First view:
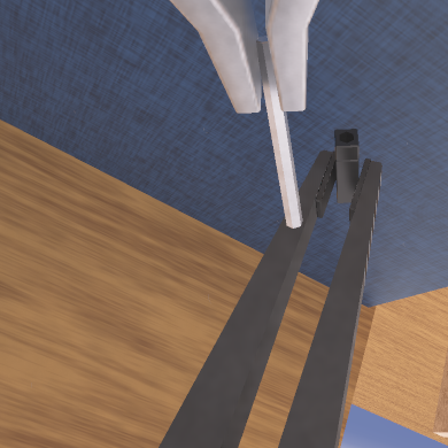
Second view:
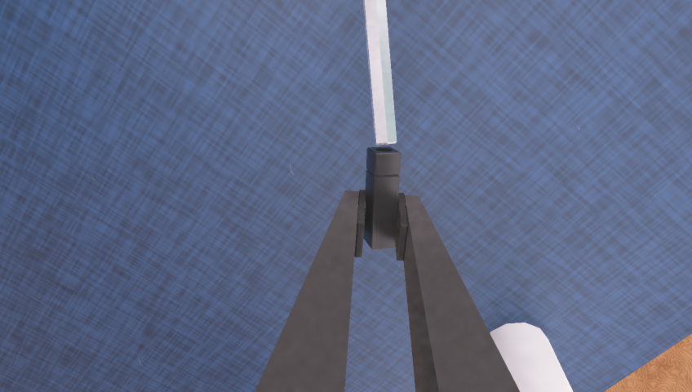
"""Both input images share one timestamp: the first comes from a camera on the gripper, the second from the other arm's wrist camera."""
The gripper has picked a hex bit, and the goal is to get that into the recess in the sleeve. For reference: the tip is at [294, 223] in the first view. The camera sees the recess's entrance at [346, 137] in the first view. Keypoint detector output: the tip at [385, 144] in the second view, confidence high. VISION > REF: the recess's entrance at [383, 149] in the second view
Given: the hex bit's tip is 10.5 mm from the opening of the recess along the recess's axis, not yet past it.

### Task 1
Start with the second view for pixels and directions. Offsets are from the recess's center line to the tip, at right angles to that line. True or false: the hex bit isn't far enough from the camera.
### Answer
True
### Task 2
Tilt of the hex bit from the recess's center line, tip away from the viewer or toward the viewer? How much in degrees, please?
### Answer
toward, 12°
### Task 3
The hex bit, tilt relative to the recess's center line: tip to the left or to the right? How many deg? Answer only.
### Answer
right, 8°
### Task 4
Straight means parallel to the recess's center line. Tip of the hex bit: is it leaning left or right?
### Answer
Right.
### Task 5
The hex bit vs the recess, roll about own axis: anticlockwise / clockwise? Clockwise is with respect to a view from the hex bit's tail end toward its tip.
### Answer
clockwise
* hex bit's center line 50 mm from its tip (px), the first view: [265, 40]
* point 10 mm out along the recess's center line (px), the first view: [346, 114]
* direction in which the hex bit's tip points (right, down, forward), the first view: [0.08, 0.82, 0.56]
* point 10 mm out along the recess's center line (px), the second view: [385, 114]
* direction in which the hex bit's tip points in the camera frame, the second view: [0.09, 0.99, 0.09]
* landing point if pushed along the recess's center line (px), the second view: [382, 198]
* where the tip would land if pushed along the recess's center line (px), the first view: [297, 247]
